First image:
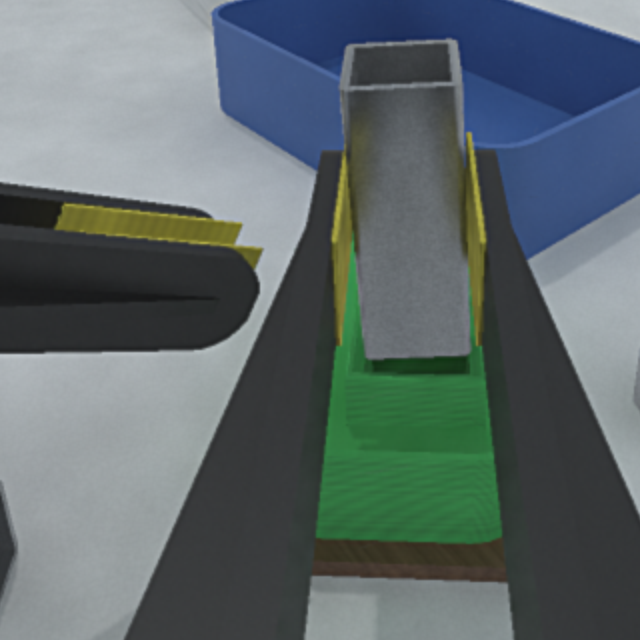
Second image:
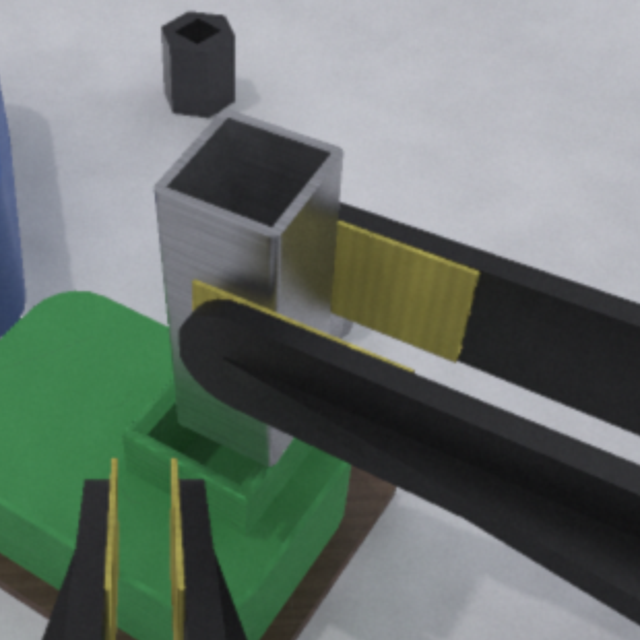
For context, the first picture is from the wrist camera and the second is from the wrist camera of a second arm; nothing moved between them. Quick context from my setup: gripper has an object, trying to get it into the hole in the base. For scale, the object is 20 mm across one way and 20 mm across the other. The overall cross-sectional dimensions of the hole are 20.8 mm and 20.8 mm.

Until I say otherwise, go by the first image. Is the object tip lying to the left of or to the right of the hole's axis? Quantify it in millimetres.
0.2 mm left

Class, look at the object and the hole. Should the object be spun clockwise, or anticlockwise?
clockwise

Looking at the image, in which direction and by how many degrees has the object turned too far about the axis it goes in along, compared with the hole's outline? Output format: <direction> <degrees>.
counterclockwise 2

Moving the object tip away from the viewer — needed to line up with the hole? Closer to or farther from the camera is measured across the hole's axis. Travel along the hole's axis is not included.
yes

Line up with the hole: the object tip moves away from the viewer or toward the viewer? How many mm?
5.9 mm away

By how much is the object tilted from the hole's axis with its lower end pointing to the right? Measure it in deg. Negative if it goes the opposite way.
3

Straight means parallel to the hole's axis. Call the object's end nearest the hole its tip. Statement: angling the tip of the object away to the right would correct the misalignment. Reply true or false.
false

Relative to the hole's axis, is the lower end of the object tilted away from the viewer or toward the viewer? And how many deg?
0 deg
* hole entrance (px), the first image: [417, 331]
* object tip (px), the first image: [416, 321]
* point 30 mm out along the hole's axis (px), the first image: [418, 206]
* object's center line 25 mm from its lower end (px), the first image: [410, 213]
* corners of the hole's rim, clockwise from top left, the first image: [371, 298], [467, 300], [470, 368], [363, 365]
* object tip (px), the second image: [251, 405]
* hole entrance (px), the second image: [223, 415]
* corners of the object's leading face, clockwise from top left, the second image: [231, 346], [327, 388], [272, 468], [174, 421]
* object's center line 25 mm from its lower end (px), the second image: [250, 312]
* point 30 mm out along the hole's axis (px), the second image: [223, 302]
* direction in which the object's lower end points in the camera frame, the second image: [0.09, 0.60, 0.80]
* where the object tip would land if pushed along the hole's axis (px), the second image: [250, 429]
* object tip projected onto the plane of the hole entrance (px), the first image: [416, 351]
